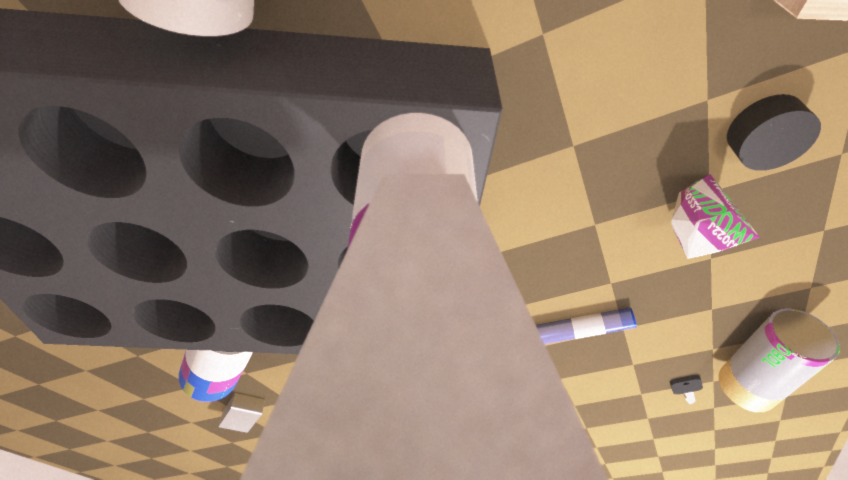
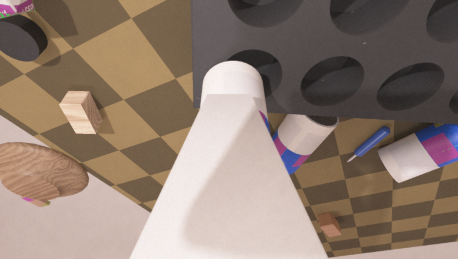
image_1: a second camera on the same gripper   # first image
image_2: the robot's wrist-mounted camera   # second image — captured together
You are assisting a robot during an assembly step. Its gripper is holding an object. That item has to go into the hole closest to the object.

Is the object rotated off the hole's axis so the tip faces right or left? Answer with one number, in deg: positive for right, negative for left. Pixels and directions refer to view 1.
0
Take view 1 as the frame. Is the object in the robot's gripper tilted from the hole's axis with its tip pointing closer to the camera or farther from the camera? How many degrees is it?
0 deg
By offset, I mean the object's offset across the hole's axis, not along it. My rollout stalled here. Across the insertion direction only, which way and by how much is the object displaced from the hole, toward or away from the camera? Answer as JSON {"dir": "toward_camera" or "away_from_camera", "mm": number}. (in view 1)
{"dir": "toward_camera", "mm": 6.5}
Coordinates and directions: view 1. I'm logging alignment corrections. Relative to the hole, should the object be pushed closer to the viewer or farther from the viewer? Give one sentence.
It should be pushed farther from the viewer.
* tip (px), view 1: [417, 160]
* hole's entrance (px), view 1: [385, 175]
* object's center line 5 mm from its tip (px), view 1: [416, 171]
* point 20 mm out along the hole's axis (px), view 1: [381, 221]
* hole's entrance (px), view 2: [251, 77]
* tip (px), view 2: [232, 86]
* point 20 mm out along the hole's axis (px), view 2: [253, 102]
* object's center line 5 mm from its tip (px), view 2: [232, 92]
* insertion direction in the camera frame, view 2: [0.00, -0.73, 0.68]
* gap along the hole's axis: 0.0002 m
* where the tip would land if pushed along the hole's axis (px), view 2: [232, 86]
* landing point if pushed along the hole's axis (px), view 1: [417, 160]
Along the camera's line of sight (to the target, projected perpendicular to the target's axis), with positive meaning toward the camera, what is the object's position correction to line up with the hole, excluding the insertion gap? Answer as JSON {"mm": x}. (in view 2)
{"mm": 5.0}
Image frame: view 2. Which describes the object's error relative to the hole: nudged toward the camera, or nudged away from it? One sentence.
It's nudged away from the camera.
